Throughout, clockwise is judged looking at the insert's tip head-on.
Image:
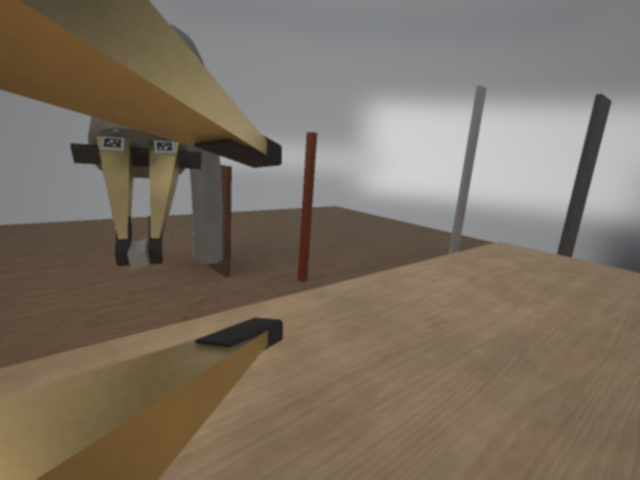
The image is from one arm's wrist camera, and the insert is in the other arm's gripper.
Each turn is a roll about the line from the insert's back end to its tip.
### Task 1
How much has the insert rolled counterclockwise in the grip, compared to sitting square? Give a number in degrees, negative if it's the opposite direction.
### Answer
10
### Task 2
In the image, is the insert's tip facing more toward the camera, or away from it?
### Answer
Toward
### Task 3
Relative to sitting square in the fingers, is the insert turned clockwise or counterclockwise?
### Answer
Counterclockwise
